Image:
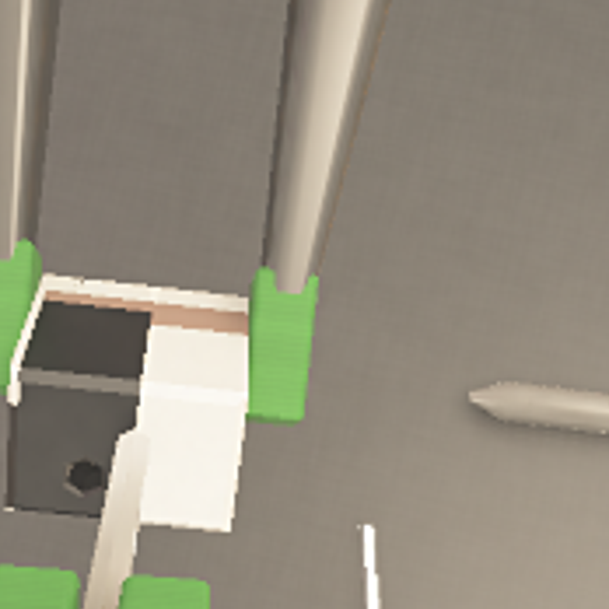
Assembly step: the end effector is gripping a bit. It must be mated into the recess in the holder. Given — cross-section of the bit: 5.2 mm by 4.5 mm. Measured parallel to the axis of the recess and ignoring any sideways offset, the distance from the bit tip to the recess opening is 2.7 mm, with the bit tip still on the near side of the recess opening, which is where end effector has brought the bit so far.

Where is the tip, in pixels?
(134, 444)

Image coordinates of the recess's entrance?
(84, 477)

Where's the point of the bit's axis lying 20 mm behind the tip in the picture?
(122, 509)

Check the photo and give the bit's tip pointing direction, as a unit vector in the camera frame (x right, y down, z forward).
[0.01, -0.50, 0.86]

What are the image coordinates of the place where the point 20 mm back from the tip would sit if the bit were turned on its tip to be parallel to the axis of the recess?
(123, 513)

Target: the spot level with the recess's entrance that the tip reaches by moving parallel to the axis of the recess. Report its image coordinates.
(135, 436)

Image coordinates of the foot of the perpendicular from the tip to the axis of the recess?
(82, 486)

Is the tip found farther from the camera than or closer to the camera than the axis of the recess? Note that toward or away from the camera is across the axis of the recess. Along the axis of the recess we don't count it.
Closer

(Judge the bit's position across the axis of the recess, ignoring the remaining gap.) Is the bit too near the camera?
Yes
